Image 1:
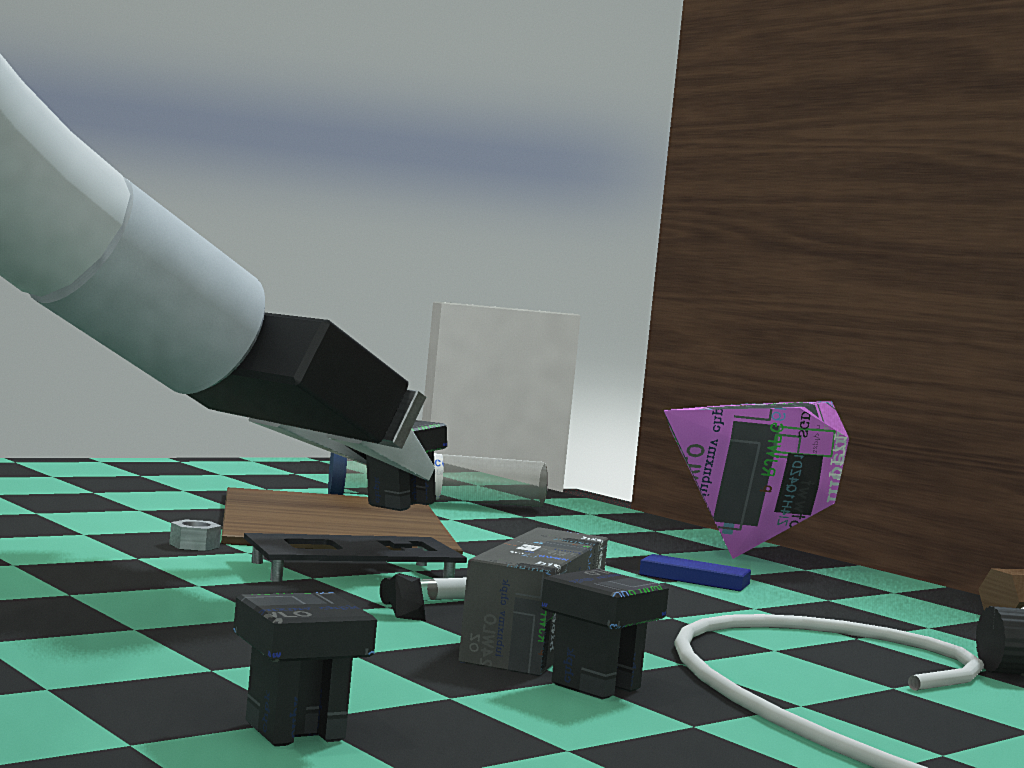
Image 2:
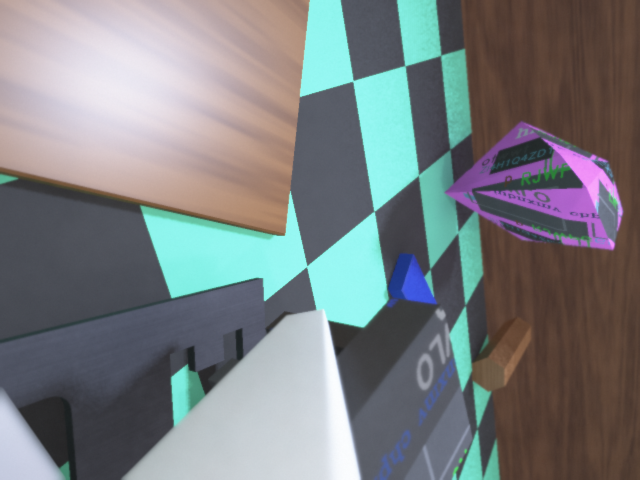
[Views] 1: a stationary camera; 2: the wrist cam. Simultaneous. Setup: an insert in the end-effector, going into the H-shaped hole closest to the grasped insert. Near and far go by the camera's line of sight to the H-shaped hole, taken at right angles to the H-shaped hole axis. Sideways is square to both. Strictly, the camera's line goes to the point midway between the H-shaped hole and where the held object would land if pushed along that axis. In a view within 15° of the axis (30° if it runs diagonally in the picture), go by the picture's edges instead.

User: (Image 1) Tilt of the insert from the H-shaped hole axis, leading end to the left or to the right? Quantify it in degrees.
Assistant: right, 8°
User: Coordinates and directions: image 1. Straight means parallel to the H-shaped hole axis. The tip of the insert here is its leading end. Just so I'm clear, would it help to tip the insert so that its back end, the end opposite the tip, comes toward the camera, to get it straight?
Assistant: No
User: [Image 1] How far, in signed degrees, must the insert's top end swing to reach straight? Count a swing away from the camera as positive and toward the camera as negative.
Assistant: +3°
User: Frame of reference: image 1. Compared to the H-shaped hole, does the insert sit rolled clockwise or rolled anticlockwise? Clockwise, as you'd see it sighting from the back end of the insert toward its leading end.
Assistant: anticlockwise
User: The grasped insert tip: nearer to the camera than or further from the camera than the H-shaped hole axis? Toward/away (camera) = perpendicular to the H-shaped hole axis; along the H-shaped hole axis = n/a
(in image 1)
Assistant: further
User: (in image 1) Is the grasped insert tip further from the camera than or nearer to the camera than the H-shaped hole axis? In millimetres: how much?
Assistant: further, 4.0 mm
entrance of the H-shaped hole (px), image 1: (406, 545)
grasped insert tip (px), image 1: (402, 505)
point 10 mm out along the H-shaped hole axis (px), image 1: (408, 523)
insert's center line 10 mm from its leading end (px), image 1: (401, 482)
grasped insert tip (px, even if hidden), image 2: (263, 383)
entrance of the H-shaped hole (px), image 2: (211, 386)
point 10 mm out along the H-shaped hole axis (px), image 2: (244, 395)
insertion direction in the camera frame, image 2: [-0.84, -0.03, 0.55]
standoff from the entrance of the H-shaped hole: 17.1 mm
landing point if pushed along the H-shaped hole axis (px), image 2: (203, 368)
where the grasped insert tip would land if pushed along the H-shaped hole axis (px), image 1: (398, 543)
